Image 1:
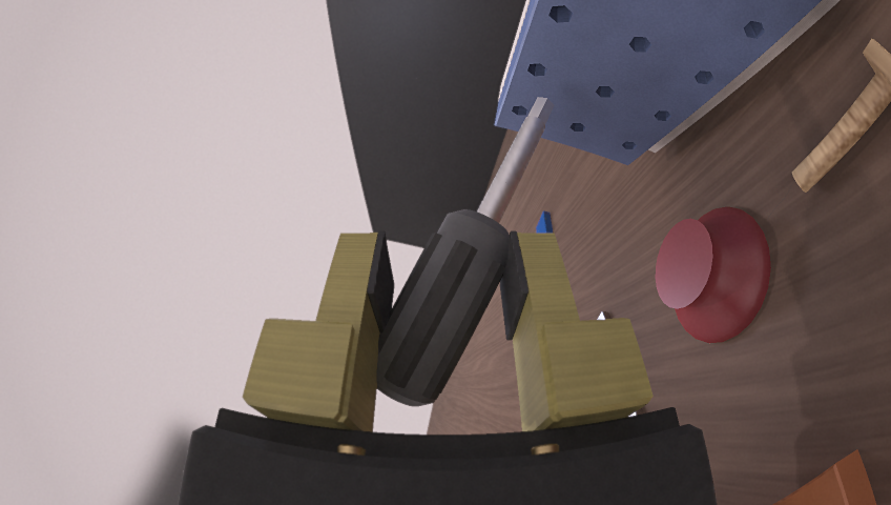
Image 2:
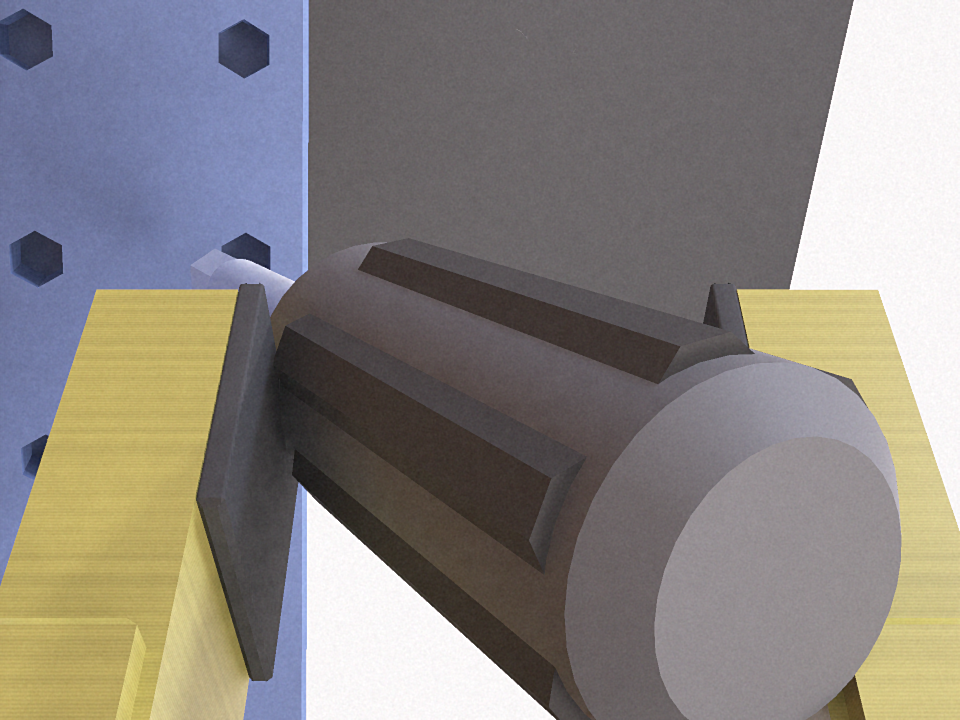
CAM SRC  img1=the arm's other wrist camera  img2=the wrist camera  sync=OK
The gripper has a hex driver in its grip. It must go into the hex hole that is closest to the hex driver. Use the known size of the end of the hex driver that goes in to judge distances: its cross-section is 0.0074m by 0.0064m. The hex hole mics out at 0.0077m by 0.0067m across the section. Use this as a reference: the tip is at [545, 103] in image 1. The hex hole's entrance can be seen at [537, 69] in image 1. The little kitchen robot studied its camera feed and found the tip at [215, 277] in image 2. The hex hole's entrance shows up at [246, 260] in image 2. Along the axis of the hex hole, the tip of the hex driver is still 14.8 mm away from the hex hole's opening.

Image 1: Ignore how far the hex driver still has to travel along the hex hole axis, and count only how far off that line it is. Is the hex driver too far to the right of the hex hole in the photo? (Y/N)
Y

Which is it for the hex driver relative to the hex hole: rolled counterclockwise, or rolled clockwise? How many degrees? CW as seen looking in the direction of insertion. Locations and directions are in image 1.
Counterclockwise, 2 degrees

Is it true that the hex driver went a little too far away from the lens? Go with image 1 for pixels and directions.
Yes

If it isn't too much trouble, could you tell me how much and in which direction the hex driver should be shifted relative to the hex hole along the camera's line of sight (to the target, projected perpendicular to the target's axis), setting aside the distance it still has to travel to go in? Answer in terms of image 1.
1.1 mm toward the camera

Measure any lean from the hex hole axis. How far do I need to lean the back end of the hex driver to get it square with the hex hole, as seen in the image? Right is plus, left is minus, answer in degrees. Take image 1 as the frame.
15°
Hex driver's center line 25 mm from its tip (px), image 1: [518, 157]
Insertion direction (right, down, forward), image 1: [0.21, -0.96, 0.17]
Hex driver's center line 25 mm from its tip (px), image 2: [278, 311]
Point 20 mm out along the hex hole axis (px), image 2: [249, 285]
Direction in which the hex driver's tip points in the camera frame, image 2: [-0.46, -0.21, 0.86]
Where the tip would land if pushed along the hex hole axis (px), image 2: [215, 258]
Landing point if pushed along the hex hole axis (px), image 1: [547, 73]
